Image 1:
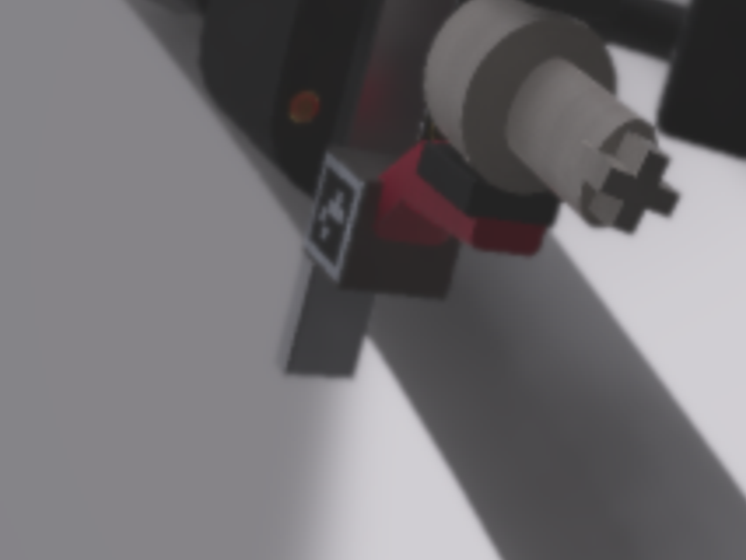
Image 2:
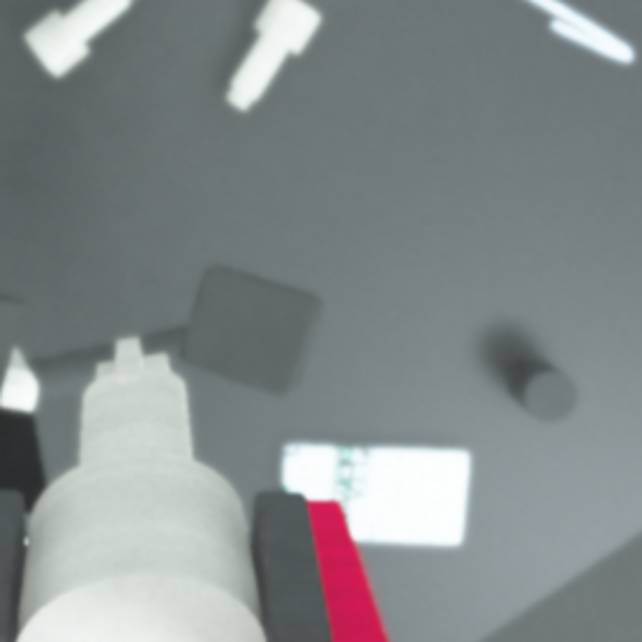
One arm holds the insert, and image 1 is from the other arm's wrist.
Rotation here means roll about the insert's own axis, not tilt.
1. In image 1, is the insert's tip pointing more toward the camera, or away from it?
toward
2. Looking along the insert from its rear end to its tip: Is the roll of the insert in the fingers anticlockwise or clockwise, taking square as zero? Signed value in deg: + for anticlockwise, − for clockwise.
10
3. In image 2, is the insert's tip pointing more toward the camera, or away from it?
away
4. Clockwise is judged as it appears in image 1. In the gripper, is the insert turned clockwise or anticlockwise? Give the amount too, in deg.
10° clockwise
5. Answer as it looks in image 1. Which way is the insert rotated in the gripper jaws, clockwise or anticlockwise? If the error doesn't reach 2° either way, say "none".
clockwise
